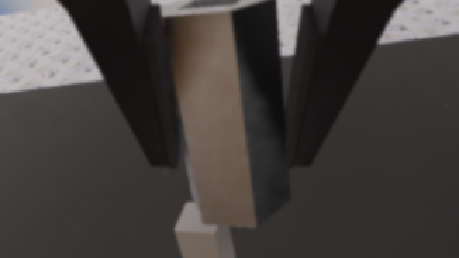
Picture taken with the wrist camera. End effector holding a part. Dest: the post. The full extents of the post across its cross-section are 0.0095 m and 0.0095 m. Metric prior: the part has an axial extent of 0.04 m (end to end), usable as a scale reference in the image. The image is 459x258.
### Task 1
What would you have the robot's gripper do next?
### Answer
Swing the part's top 5° to the near side, pivoting on its lower end. Shift the part 9.3 mm left and 3.5 mm to the far side. Then push it straight on.

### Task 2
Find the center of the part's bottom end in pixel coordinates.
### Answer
(240, 198)

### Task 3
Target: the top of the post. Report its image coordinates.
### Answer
(200, 216)

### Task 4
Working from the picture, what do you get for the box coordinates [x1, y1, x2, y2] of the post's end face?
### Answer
[173, 202, 225, 233]

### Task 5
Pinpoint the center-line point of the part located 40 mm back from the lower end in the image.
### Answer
(213, 3)

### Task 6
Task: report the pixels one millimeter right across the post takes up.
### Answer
4.5

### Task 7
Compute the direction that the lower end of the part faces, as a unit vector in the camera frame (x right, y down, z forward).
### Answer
[0.12, 0.89, 0.45]

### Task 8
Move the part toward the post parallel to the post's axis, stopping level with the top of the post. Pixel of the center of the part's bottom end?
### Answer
(243, 218)

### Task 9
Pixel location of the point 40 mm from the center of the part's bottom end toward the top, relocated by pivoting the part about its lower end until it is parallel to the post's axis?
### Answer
(208, 8)

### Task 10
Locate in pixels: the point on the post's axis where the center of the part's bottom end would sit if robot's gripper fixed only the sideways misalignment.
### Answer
(195, 197)
